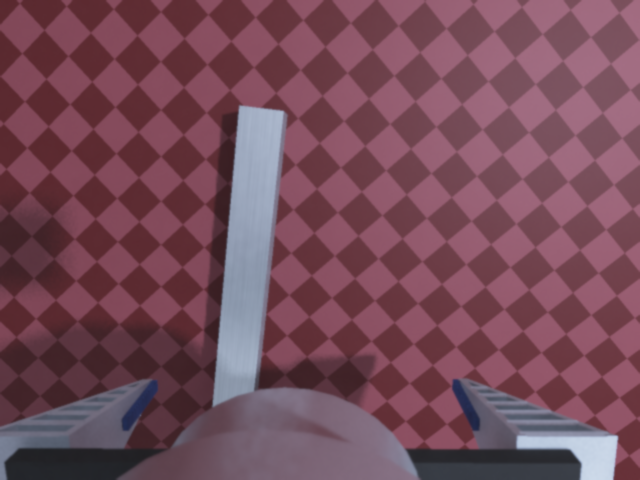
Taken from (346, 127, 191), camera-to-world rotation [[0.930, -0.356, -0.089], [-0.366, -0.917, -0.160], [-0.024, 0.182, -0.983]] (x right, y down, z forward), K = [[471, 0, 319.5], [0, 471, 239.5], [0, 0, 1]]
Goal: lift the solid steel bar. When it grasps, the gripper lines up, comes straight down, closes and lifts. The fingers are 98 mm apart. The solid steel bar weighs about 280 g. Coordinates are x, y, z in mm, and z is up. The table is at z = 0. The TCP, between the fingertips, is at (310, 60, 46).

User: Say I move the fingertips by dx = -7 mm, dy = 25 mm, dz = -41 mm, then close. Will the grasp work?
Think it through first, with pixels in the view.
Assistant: Open fingertips: (153, 289) and (390, 288)
Their height above the table: 5 mm
Way in: clear.
The fingers overlap it by 11 mm from their tips.
Width at the pads: 16 mm
Once gripped, the pads press on it about 5° from head-on.
Weight: about 280 g
Center of mass: (246, 290), 1 mm horizontally from the middle of where it's gripped
The pads can hold that.
Answer: Yes
